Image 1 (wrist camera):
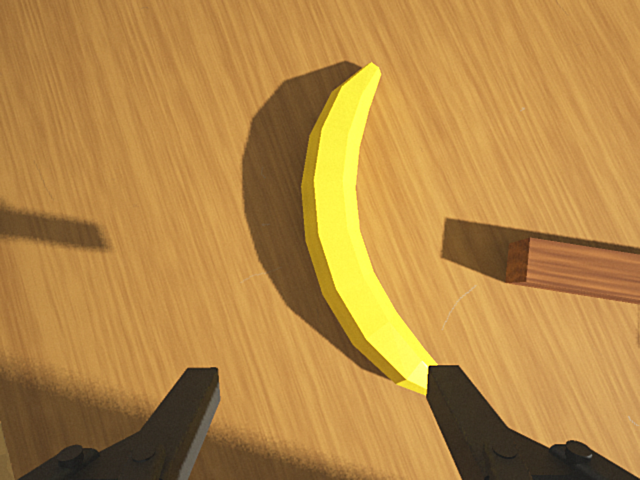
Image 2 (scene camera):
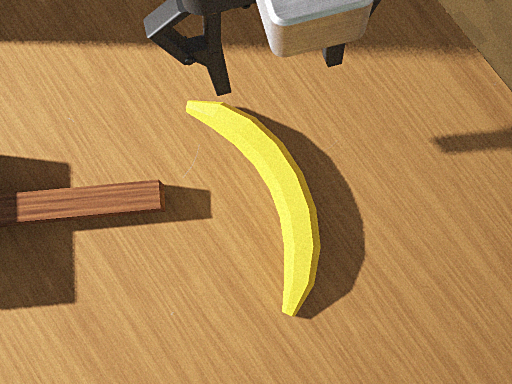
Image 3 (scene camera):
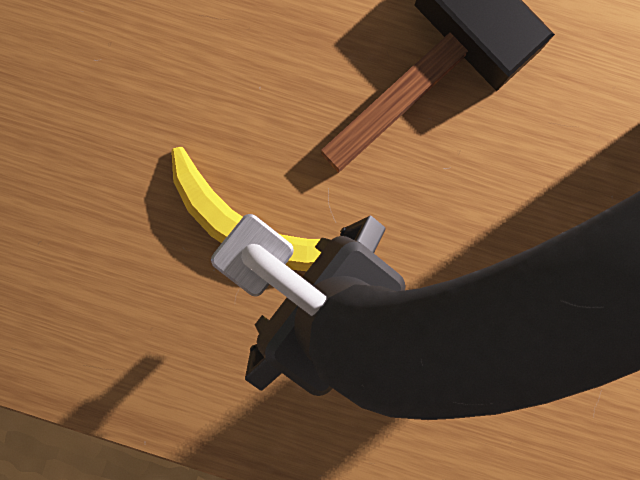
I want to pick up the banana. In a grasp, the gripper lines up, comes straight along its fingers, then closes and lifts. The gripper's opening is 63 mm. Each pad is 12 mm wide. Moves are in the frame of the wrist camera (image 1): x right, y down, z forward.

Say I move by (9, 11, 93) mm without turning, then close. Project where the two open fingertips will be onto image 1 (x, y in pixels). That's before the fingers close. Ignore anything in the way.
(280, 341) and (397, 339)

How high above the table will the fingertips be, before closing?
-4 mm

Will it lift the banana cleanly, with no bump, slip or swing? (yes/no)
no

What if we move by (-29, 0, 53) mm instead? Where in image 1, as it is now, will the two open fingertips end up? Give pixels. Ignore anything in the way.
(183, 340) and (327, 338)

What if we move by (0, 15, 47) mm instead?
(247, 379) and (396, 378)

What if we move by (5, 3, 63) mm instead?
(265, 340) and (400, 339)

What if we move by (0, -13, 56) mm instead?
(251, 308) and (392, 306)

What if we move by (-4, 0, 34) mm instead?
(232, 352) and (393, 350)

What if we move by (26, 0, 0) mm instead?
(305, 384) and (513, 382)

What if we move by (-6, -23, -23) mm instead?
(172, 324) and (429, 321)
